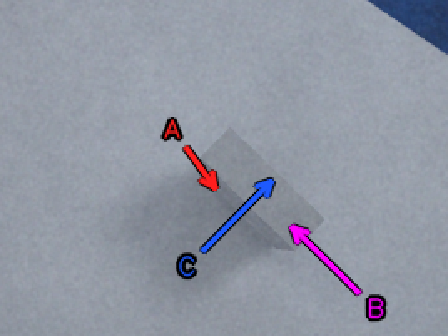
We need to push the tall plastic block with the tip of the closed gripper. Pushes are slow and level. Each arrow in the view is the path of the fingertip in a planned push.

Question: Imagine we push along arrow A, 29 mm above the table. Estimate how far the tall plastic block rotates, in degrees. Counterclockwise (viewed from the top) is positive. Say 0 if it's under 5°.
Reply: 17

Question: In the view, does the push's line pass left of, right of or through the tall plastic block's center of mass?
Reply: Left of it

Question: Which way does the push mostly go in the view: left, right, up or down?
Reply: down

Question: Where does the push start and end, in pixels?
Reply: From [186, 148] to [214, 187]
